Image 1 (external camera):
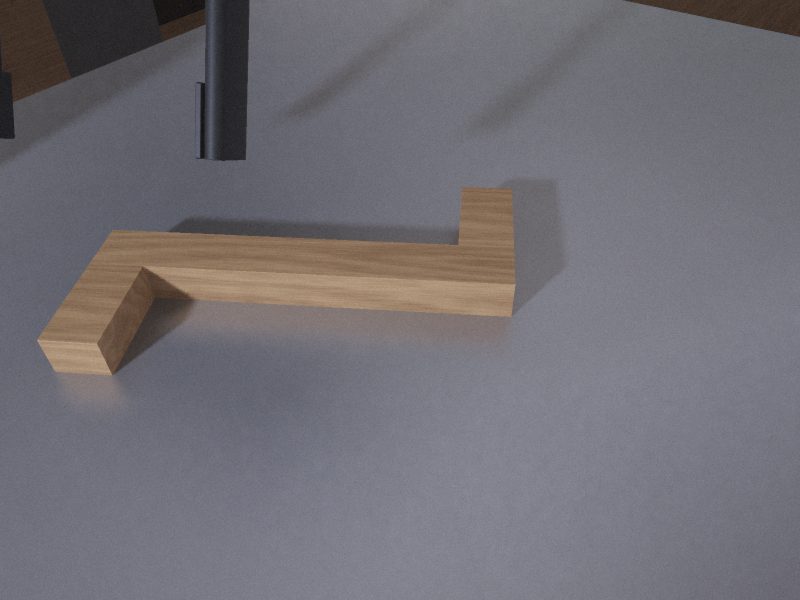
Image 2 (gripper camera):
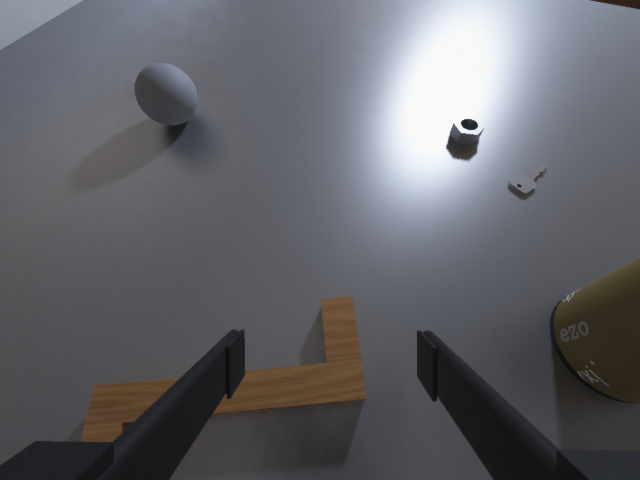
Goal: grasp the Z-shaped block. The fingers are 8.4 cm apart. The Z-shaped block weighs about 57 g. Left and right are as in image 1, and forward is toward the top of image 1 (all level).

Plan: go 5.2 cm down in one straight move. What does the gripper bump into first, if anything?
The Z-shaped block
